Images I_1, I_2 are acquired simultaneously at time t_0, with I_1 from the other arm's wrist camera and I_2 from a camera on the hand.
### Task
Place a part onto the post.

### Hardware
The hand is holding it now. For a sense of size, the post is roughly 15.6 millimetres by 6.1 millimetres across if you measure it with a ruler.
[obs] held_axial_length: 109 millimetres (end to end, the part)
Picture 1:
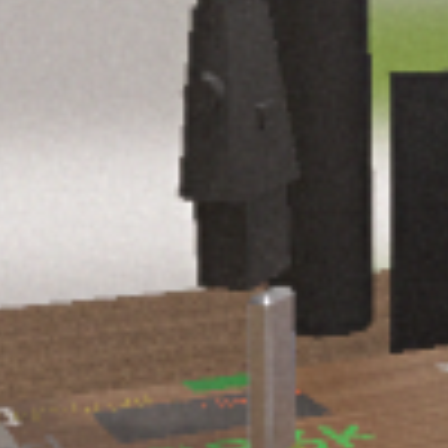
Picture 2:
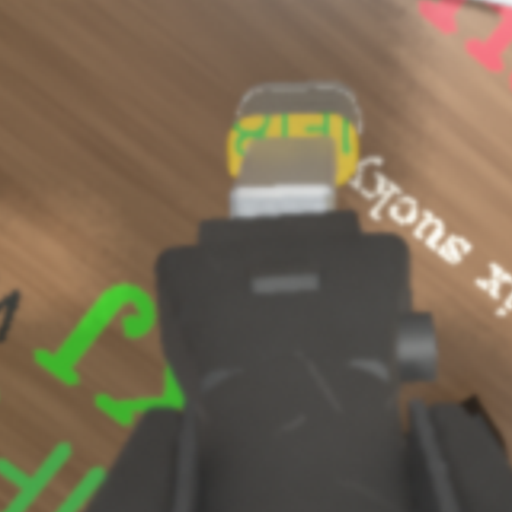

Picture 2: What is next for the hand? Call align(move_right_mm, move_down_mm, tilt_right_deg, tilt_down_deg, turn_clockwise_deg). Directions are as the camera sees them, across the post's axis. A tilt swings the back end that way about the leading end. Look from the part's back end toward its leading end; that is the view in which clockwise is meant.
align(0.0, -7.1, -4, 0, 1)
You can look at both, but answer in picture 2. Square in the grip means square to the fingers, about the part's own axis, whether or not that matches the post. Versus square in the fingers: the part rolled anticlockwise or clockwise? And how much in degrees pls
4° anticlockwise
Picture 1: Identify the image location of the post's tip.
(271, 292)
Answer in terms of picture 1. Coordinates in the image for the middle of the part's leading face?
(245, 276)
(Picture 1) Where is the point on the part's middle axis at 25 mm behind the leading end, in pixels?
(239, 174)
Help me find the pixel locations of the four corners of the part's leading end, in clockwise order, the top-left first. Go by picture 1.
(196, 287), (240, 262), (291, 266), (250, 292)
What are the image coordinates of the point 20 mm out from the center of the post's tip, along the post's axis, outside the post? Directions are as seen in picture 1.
(269, 209)
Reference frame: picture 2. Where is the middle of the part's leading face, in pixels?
(280, 259)
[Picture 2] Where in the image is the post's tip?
(281, 208)
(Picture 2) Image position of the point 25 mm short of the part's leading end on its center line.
(285, 307)
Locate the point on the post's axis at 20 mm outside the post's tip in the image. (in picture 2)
(274, 242)
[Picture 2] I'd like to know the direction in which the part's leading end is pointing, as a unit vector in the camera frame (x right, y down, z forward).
[-0.03, -0.31, 0.95]
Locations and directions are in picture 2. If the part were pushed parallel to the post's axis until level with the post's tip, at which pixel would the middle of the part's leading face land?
(281, 253)
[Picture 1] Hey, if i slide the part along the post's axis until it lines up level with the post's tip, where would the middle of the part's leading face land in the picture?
(245, 290)
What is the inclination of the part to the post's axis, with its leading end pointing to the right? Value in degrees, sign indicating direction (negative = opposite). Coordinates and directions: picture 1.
+2
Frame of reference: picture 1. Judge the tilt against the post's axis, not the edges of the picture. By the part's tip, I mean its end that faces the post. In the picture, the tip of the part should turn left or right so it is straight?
left
